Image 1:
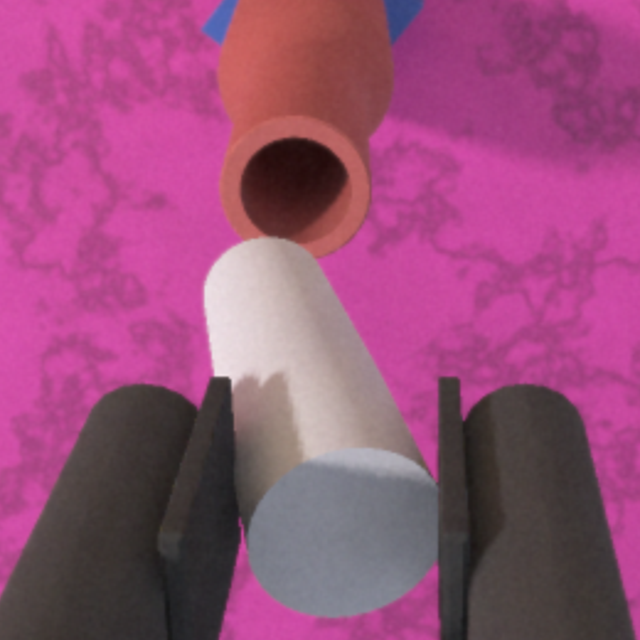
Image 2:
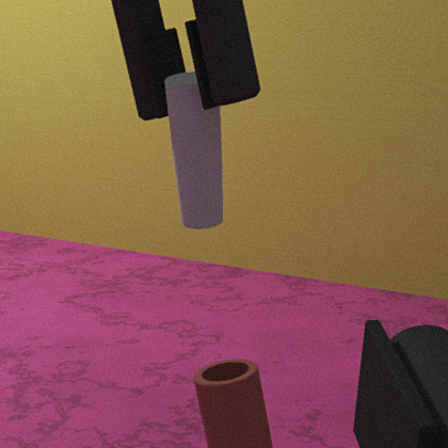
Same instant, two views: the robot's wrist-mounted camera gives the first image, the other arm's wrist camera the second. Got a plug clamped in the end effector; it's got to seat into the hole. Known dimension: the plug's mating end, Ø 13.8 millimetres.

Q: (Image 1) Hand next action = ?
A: Tilt the plug's back end 11.2 degrees left, pivoting on its tip. Shift the plug 0.0021 m right and 0.0042 m farther from the camera. Then guide it straight in.
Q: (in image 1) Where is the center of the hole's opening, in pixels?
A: [295, 191]
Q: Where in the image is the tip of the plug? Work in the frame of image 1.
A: [265, 294]
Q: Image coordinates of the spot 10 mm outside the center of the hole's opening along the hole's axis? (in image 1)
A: [293, 216]
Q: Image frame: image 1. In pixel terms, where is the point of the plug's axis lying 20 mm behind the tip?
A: [299, 391]
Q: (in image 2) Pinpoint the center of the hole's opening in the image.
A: [225, 371]
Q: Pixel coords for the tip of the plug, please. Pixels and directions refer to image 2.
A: [202, 221]
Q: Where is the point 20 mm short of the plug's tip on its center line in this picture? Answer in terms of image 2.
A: [197, 154]
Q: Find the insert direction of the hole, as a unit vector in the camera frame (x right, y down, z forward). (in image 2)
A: [0.21, 0.93, 0.29]
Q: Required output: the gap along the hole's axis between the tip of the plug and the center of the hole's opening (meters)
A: 0.0455
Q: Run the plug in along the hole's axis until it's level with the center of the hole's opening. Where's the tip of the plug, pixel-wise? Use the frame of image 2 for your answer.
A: [230, 365]
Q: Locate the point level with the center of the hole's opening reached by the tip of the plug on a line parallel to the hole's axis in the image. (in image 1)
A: [282, 158]
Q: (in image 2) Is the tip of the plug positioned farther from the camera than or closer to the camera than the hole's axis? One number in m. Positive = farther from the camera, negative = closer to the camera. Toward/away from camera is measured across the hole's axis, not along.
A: +0.0043
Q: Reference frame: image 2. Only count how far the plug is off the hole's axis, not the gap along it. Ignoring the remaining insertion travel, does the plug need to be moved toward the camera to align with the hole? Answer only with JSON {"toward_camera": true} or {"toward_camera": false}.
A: {"toward_camera": true}
